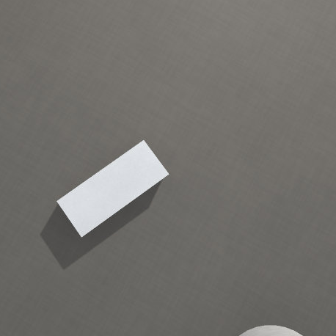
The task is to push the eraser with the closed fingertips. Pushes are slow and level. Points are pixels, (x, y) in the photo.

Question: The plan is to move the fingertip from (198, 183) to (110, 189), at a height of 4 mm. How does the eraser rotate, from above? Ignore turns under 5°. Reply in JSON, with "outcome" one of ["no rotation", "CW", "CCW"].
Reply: {"outcome": "CCW"}
